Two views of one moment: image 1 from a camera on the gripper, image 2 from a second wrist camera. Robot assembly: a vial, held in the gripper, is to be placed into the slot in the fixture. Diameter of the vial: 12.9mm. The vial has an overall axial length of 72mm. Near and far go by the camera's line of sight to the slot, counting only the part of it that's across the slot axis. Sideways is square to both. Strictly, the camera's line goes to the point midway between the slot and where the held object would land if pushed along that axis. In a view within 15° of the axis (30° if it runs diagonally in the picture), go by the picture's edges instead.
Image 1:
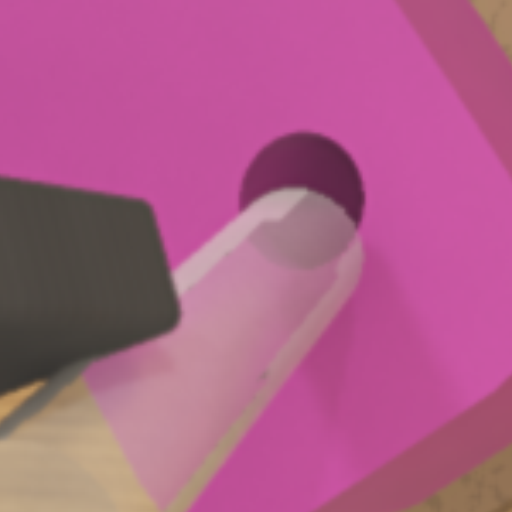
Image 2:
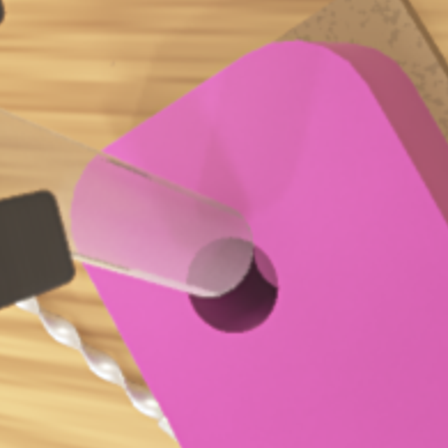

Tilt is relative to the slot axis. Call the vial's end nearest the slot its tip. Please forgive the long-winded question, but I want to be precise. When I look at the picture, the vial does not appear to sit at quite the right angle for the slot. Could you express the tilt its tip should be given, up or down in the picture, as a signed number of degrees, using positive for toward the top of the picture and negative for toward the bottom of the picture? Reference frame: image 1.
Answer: -15.0°
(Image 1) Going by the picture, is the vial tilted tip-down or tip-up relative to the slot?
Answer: tip-up
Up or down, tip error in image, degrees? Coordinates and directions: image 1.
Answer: Up 15.0°
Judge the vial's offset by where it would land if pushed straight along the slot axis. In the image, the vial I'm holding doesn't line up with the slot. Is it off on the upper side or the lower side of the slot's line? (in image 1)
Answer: lower
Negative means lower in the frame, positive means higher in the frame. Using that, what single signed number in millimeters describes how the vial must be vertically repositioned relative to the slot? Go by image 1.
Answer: +4.9 mm
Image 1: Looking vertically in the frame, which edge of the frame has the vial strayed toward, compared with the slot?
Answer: The bottom edge
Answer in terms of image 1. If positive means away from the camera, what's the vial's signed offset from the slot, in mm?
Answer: -2.5 mm
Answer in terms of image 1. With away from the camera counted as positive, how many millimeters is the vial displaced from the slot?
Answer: -2.5 mm
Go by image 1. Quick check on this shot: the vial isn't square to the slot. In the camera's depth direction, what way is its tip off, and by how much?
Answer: Away from the camera, 14.9°
